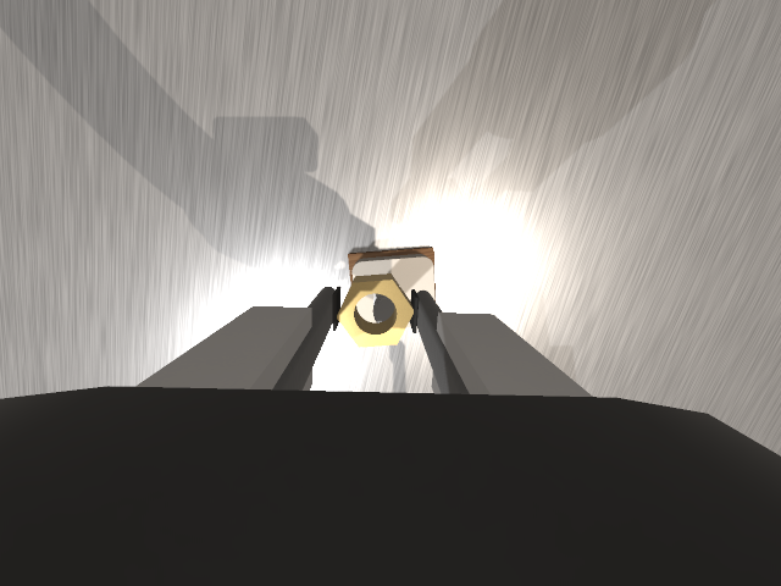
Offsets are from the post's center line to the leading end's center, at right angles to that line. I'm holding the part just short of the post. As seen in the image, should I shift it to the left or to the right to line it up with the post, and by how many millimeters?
To the right, 7.8 mm

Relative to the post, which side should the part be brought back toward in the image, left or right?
Right

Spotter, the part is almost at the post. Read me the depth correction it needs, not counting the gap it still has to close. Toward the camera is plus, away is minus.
-7.6 mm
